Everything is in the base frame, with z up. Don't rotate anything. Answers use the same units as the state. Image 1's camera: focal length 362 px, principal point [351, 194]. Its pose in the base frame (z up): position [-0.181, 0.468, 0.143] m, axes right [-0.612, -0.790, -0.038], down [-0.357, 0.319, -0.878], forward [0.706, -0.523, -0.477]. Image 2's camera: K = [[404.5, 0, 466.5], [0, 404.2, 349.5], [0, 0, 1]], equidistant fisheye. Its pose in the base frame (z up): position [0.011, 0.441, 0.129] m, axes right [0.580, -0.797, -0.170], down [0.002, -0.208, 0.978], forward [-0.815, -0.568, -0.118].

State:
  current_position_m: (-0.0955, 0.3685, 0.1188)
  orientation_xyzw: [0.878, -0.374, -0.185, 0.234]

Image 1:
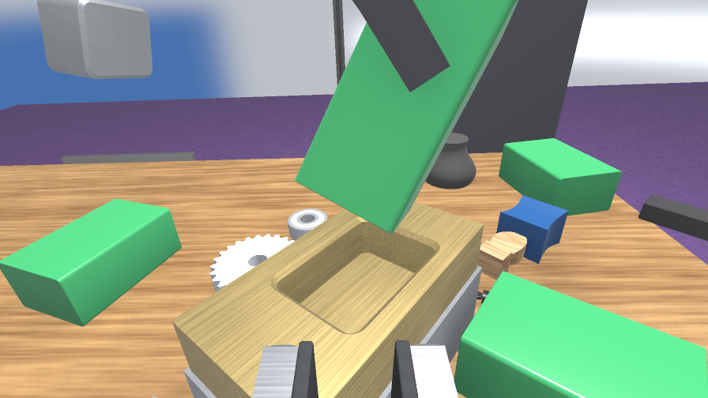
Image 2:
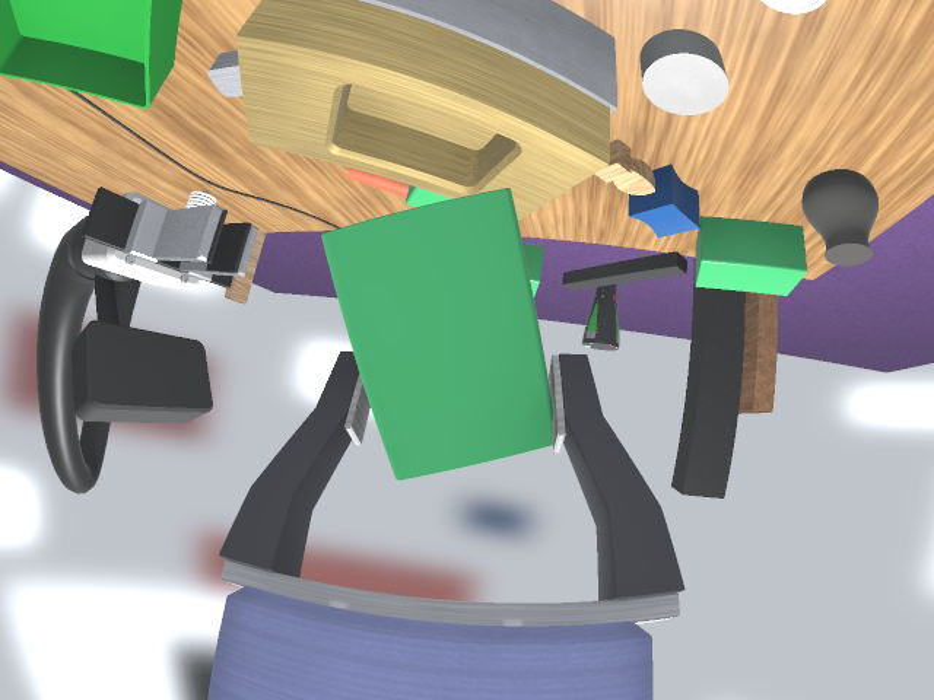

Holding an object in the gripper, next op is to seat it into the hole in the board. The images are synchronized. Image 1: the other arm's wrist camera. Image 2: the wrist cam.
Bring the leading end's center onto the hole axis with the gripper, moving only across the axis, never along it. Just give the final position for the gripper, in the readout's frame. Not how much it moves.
(-0.0994, 0.3730, 0.1188)
